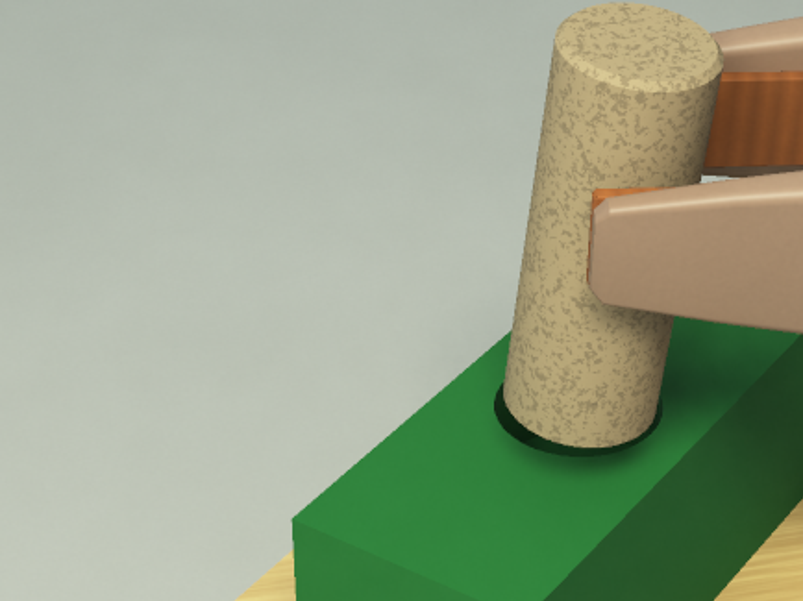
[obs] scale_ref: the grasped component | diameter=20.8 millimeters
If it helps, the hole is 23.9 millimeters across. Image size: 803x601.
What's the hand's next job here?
Tilt the grasped component's top 6° left, pivoting on its tip. Move the grasped component 11.6 mm farther from the camera. Then slide it straight in.
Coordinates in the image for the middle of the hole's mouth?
(578, 405)
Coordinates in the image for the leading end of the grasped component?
(579, 403)
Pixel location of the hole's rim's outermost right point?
(662, 407)
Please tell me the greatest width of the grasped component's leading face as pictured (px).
140 px
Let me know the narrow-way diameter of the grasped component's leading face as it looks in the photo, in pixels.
85 px
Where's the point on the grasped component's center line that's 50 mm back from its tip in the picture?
(633, 86)
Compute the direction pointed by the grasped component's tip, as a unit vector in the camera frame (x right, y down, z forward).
[-0.15, 0.81, 0.56]
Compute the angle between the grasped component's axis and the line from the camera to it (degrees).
52°
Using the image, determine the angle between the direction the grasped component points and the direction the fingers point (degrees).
85°
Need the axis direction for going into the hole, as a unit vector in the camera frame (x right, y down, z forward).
[-0.04, 0.84, 0.54]
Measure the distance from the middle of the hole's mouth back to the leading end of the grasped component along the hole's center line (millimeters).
8.8 mm
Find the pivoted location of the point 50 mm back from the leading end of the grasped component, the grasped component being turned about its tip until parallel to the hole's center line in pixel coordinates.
(589, 76)
